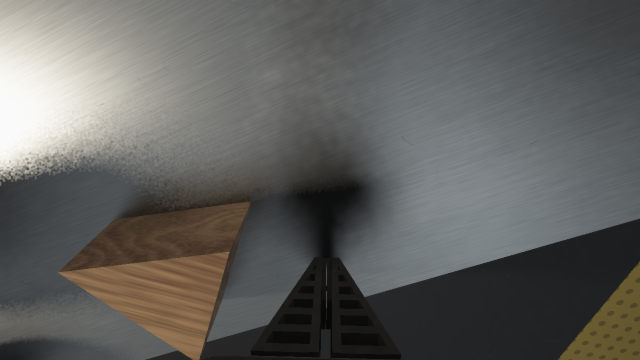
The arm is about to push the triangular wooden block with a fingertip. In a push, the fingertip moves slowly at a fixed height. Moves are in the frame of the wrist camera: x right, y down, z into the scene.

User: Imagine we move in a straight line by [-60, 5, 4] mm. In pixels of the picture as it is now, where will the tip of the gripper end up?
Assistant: [202, 279]

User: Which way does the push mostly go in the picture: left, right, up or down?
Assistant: left

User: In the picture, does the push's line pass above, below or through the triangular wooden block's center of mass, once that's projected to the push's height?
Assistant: Below it

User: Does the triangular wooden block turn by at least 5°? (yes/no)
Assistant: yes

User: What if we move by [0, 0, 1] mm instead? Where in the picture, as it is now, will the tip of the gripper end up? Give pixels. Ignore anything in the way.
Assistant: [326, 271]

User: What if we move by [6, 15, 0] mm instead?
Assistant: [339, 302]

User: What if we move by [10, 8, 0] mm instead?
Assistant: [346, 288]
